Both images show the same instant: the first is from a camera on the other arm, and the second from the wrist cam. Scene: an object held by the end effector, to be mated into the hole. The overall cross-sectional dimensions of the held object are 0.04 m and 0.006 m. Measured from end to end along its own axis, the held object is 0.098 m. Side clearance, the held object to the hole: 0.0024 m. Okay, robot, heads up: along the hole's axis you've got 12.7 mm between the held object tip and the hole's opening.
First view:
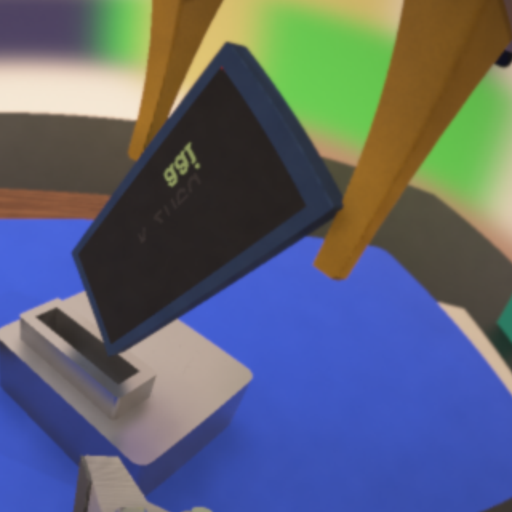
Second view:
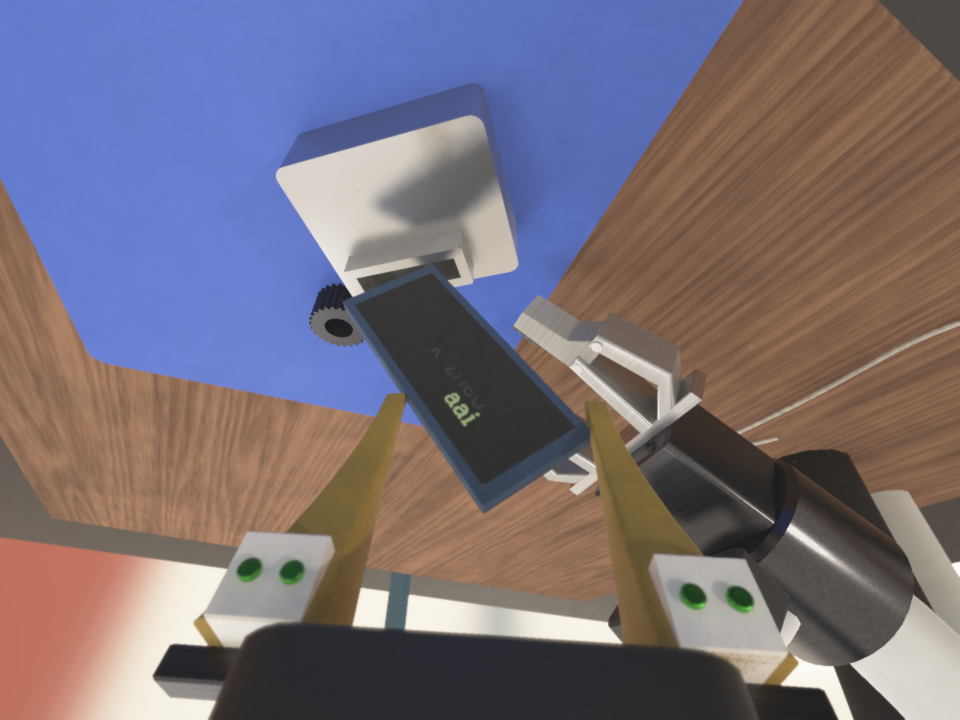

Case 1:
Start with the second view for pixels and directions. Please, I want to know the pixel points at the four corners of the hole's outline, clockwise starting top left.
(356, 278), (453, 258), (461, 277), (367, 296)
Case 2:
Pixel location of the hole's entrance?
(408, 278)
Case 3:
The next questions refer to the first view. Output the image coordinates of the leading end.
(96, 301)
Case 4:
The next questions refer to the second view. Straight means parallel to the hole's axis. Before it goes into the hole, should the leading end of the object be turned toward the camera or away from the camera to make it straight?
toward
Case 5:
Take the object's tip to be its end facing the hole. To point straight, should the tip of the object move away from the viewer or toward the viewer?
toward
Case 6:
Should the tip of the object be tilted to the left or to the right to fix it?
The tip should be tilted to the right.
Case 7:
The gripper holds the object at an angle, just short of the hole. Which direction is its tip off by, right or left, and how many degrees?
Left, 33 degrees
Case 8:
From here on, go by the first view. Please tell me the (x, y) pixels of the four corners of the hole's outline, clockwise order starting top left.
(34, 316), (56, 306), (140, 371), (118, 385)
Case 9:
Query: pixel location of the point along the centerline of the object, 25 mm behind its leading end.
(126, 272)
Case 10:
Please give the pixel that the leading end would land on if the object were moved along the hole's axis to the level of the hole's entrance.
(92, 329)
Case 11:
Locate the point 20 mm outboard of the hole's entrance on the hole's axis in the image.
(90, 296)
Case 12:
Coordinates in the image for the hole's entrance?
(84, 342)
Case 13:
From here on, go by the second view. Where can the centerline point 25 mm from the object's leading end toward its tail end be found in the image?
(419, 323)
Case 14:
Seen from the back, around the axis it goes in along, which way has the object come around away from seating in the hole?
Clockwise
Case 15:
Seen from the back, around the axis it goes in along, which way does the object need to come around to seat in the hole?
Counterclockwise
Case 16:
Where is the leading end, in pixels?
(389, 287)
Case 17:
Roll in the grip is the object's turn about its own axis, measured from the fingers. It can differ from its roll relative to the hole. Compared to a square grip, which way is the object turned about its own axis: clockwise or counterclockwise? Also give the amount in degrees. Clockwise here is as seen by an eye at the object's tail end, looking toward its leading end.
0°
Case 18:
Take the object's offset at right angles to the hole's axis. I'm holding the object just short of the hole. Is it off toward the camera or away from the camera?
It's off toward the camera.
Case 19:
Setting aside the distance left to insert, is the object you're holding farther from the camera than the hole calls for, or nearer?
Nearer
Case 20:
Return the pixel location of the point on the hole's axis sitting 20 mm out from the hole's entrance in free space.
(402, 310)
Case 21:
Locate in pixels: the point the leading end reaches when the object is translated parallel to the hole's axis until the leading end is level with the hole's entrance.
(394, 266)
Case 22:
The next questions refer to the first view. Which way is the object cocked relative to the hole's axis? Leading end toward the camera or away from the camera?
away
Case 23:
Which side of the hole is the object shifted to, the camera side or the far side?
The far side, 7.7 mm.
